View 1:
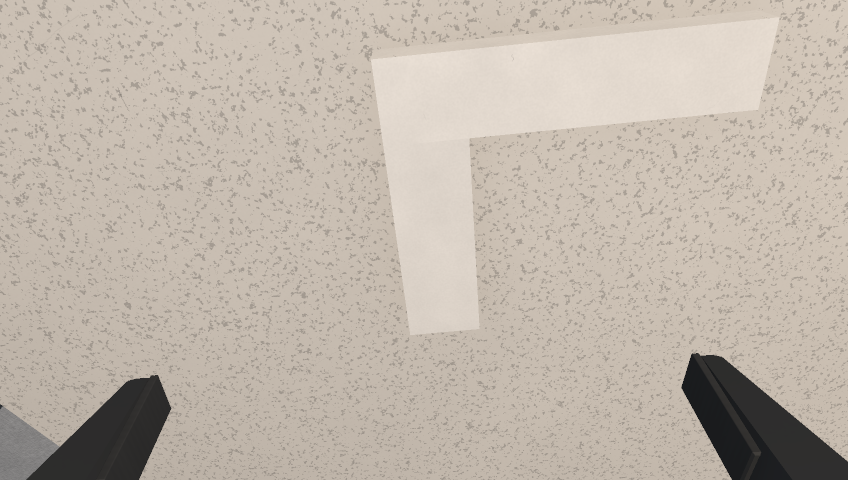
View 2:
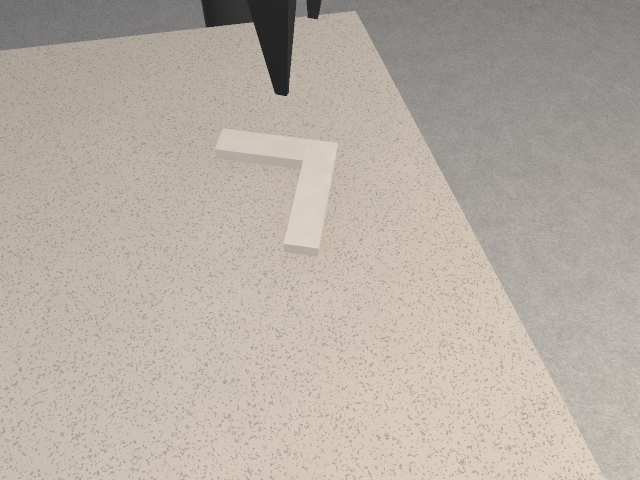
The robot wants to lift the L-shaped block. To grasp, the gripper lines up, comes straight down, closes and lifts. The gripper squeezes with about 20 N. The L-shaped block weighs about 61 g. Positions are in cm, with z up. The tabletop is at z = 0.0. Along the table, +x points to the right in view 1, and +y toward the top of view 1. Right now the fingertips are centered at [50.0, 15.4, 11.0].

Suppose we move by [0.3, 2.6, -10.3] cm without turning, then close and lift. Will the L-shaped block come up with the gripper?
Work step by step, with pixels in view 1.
Open fingertips: [274, 85] and [577, 74]
Their height above the table: 0.7 cm
Way in: a finger hits the L-shaped block at [586, 64].
Answer: No

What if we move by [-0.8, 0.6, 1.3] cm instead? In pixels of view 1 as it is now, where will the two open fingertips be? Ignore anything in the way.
[77, 425] and [682, 400]

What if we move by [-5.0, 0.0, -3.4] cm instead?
[2, 285] and [413, 269]

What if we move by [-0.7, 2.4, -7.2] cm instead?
[216, 127] and [569, 114]

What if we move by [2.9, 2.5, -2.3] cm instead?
[328, 210] and [812, 191]

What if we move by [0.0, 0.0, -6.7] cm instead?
[251, 212] and [586, 199]

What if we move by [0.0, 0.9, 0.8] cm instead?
[134, 389] and [719, 365]
